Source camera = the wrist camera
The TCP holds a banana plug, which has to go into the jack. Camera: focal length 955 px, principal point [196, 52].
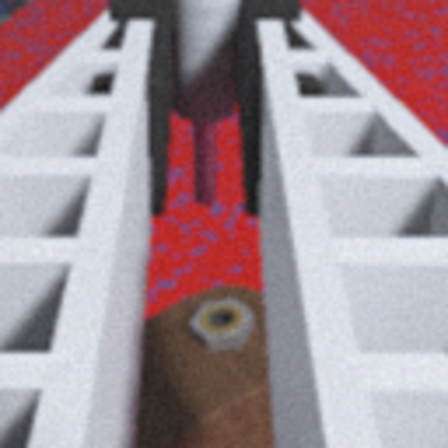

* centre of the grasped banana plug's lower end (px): [205, 201]
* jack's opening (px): [221, 318]
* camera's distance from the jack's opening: 17.4 cm
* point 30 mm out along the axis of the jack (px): [195, 172]
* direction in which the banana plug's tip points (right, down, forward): [0.00, 0.90, 0.44]
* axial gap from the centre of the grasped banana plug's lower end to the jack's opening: 24.0 mm
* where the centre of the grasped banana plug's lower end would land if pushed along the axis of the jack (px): [225, 316]

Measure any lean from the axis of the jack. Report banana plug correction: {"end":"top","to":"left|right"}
{"end":"top","to":"left"}

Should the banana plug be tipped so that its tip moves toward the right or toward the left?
Its tip should move toward the right.

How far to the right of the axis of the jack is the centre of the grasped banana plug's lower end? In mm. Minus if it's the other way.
0.7
